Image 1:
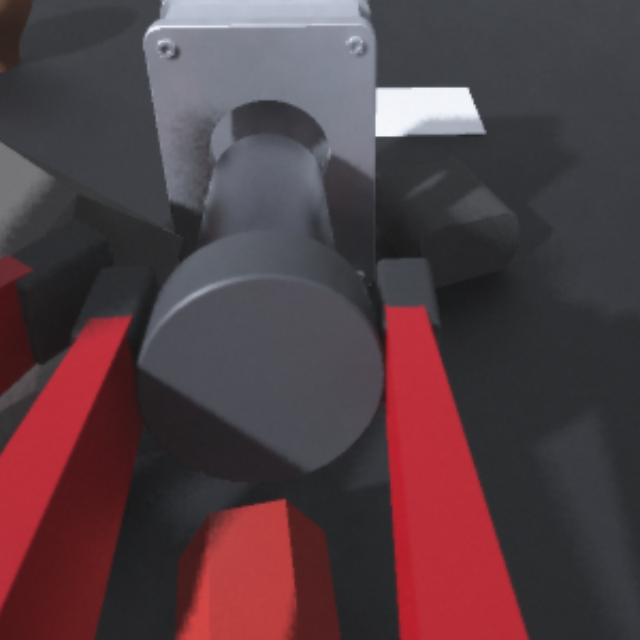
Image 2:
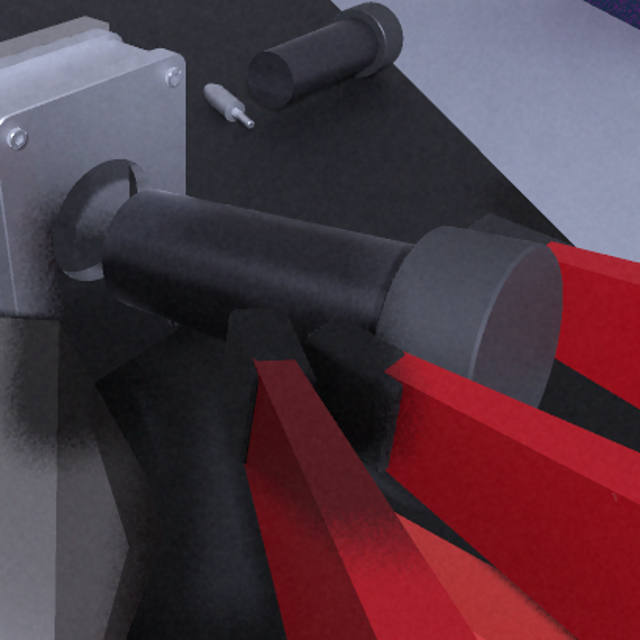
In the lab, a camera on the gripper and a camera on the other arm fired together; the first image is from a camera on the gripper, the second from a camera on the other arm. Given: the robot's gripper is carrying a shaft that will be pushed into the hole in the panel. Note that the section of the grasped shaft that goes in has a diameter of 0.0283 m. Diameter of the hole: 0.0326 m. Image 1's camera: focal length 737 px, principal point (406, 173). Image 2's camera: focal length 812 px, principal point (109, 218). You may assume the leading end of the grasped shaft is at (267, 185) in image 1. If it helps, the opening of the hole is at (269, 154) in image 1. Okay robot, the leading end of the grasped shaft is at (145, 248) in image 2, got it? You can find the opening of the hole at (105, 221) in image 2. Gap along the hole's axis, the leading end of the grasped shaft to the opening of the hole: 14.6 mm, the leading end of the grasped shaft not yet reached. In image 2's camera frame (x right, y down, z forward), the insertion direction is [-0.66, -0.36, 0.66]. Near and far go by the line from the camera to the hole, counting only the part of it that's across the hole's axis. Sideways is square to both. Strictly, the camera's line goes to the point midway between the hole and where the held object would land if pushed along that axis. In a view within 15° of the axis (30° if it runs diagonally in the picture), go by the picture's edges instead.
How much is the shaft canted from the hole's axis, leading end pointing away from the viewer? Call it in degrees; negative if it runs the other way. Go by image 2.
5
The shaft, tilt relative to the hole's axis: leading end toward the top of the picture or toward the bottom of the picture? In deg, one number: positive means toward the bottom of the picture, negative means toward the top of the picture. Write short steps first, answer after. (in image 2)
Leading end at (145, 248)
50 mm back along its center line: (329, 301)
If it were straight, that would be at (320, 346)
The difference has a component of 43.1 px toward the top of the picture
At about 5.12 px/mm, that's 43.1 / 5.12 = 8.4 mm
Its back end leans asin(8.4 / 50) = 10° that way, so its leading end points toward the bottom of the picture
=> 10
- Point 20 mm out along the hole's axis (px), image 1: (266, 192)
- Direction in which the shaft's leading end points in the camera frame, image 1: [-0.17, -0.34, 0.93]
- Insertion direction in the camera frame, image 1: [-0.11, -0.50, 0.86]
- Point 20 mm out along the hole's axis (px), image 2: (161, 252)
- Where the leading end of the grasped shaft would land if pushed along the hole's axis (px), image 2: (105, 225)
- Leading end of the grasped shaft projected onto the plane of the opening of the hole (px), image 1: (270, 158)
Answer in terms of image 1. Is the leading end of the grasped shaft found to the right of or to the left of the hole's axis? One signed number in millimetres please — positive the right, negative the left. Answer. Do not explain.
0.2
